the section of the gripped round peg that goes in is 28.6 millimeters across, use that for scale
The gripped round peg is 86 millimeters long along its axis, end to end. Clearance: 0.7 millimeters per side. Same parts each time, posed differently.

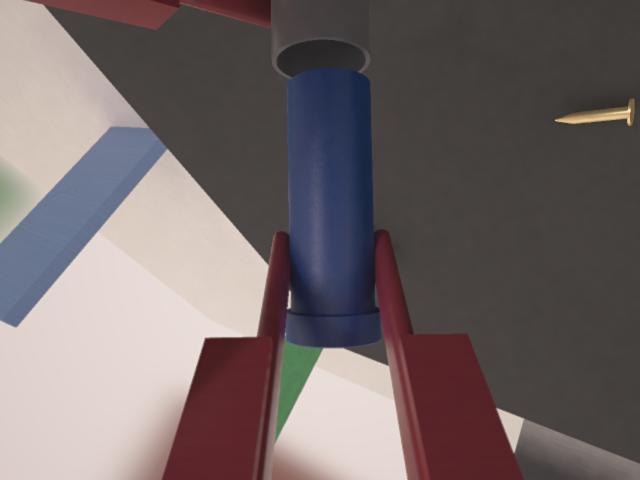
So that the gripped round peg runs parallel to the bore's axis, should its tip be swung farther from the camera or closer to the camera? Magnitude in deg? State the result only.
0.0°

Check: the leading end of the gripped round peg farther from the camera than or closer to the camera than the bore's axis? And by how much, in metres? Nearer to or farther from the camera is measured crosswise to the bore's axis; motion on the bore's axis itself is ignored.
0.004 m farther
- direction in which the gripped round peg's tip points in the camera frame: [-0.02, -1.00, 0.03]
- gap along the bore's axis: 0.007 m

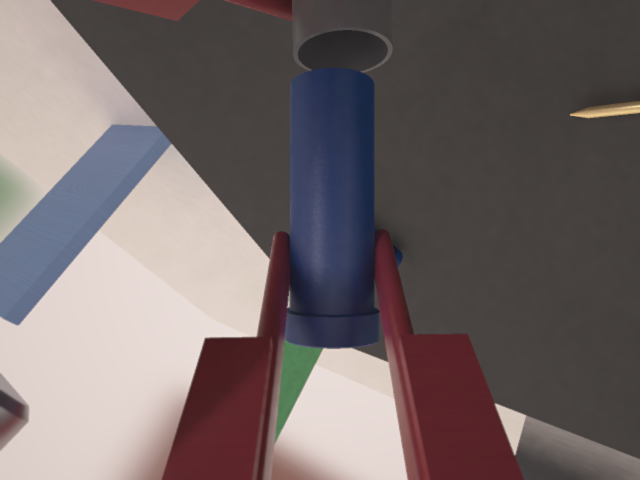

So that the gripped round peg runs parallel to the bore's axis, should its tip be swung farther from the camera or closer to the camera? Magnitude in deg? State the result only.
0.0°

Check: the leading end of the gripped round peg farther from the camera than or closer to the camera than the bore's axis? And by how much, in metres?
0.004 m farther
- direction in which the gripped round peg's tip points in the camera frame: [0.00, -1.00, 0.02]
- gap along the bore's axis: 0.009 m

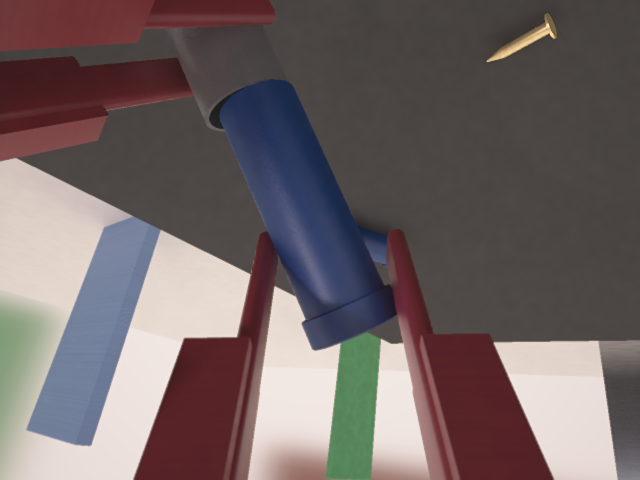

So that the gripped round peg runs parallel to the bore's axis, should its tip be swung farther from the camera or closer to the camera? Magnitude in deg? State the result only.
3.0° closer

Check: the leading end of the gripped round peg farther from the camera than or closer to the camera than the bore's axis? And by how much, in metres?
0.000 m
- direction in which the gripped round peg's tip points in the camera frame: [-0.40, -0.91, 0.12]
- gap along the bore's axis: 0.001 m

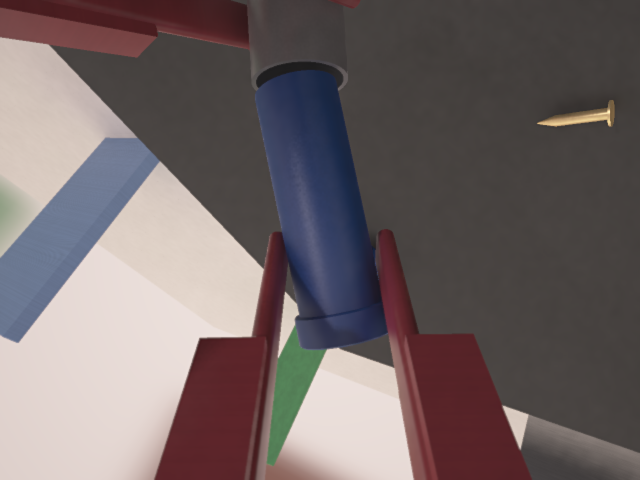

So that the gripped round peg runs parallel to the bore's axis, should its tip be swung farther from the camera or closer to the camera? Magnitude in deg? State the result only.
0.9° closer

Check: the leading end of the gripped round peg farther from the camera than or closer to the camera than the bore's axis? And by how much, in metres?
0.002 m farther
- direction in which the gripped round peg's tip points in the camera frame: [-0.20, -0.98, 0.05]
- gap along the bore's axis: 0.002 m

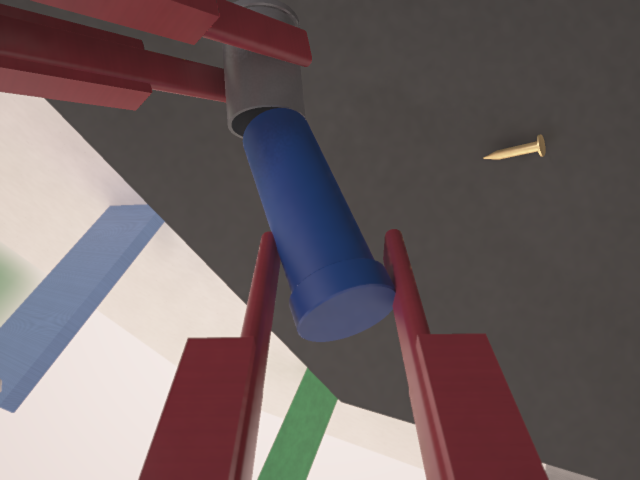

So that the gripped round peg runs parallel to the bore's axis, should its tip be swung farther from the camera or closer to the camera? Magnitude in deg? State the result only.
25.9° closer

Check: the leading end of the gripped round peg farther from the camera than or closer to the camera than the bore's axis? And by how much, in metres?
0.001 m closer
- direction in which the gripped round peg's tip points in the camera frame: [-0.31, -0.77, 0.56]
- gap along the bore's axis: 0.007 m

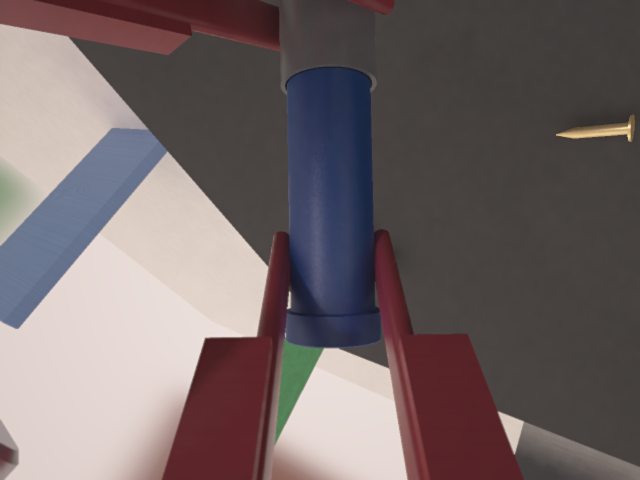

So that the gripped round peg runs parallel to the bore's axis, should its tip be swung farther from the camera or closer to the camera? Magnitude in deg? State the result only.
0.0°

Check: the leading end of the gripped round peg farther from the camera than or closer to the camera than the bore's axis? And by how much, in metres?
0.000 m
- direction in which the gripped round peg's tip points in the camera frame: [-0.02, -1.00, 0.03]
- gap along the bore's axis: 0.000 m

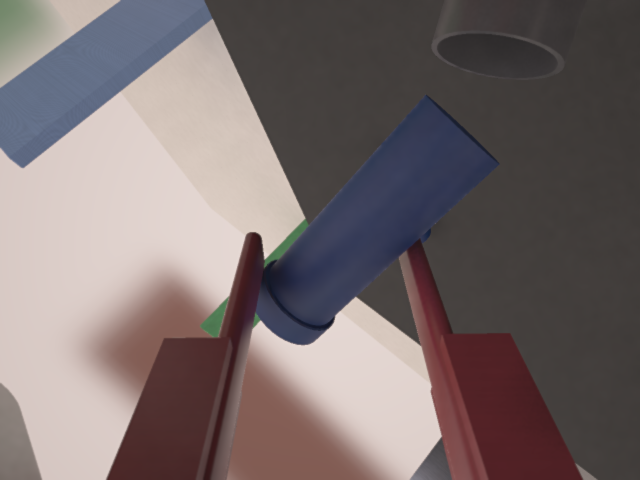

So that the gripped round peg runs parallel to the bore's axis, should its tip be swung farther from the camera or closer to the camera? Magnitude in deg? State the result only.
11.8° farther

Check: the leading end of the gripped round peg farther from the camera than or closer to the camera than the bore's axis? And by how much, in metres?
0.007 m farther
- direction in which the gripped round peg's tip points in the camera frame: [0.61, -0.66, -0.44]
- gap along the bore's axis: 0.018 m

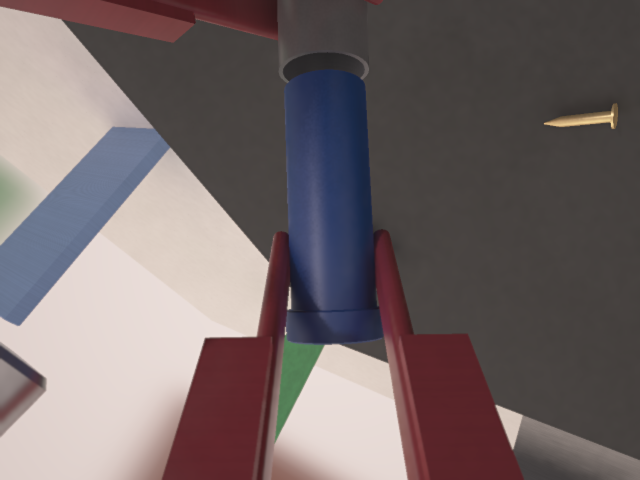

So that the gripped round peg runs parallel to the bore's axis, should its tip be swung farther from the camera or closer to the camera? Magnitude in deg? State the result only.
4.1° closer

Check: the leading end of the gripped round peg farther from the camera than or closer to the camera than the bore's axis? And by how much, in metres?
0.005 m closer
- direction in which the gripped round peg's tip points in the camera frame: [-0.04, -0.99, 0.10]
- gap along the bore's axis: 0.009 m
